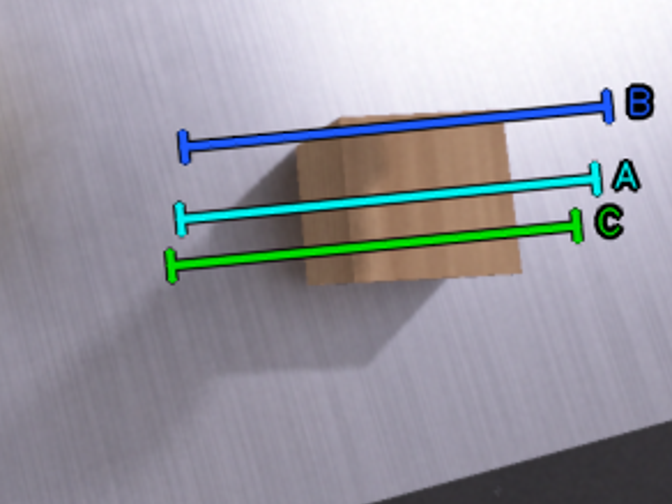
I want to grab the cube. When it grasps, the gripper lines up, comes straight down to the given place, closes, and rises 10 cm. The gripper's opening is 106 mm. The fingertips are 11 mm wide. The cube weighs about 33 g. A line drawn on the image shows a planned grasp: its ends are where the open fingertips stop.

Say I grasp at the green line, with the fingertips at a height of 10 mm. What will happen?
It's held firmly, and lifts cleanly.
